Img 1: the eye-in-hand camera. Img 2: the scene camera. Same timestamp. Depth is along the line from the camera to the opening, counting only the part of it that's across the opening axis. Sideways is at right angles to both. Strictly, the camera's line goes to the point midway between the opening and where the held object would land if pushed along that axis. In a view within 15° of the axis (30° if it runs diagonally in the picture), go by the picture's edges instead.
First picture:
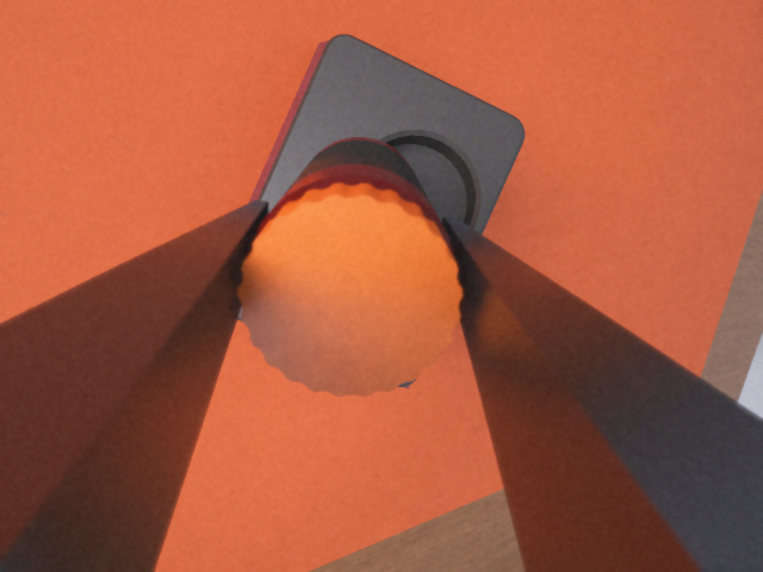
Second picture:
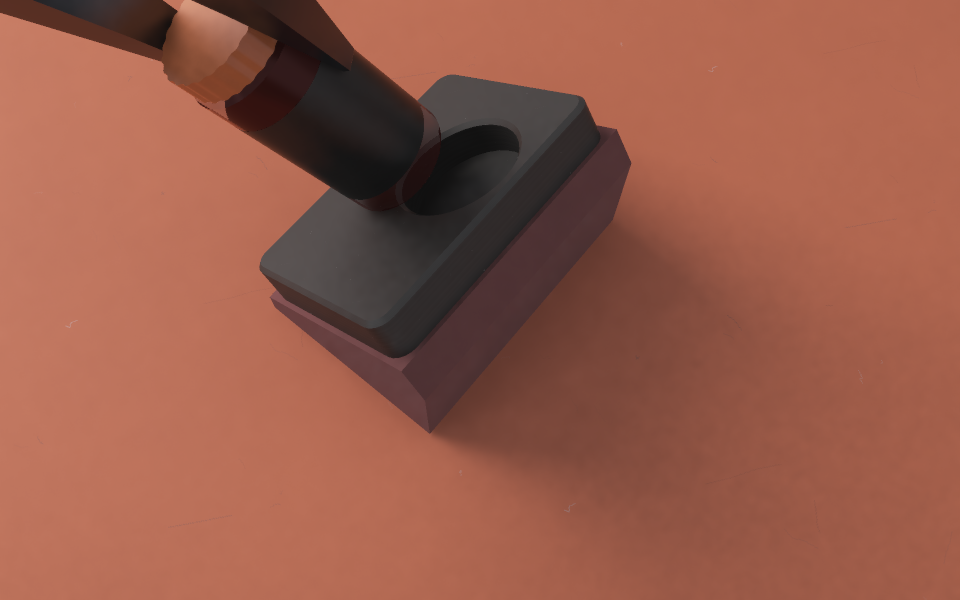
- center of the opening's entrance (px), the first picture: [416, 197]
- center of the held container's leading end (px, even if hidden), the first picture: [359, 198]
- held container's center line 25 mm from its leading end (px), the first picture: [358, 213]
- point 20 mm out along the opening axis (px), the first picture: [423, 189]
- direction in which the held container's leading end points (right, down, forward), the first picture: [-0.02, -0.39, 0.92]
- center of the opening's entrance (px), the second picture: [457, 165]
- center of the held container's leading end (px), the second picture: [396, 159]
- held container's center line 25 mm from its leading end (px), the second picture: [357, 131]
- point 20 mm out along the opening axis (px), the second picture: [435, 128]
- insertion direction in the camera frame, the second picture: [0.42, 0.64, 0.64]
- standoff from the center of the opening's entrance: 9 mm
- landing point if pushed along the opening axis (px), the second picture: [406, 175]
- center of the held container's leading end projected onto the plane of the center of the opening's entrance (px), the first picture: [359, 201]
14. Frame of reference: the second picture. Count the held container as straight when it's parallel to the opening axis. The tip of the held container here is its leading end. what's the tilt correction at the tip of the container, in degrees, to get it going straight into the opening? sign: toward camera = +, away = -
+14°
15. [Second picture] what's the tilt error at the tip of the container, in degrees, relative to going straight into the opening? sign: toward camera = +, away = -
-14°
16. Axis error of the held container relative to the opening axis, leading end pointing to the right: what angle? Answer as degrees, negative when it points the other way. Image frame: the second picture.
+15
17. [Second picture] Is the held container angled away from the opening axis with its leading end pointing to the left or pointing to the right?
right
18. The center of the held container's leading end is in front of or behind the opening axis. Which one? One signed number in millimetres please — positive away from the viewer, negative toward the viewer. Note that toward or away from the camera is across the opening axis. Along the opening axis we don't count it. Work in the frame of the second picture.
+15
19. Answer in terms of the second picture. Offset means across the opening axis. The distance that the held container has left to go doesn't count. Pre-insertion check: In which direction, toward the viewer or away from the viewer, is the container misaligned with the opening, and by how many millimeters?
Away from the viewer, 15 mm
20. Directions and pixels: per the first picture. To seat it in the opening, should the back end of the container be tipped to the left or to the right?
right
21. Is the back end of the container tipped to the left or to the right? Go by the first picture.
left
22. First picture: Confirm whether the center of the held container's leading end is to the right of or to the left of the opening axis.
left
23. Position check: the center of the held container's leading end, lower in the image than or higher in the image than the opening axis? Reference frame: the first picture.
lower
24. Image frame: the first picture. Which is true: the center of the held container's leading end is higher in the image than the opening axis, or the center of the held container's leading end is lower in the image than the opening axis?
lower
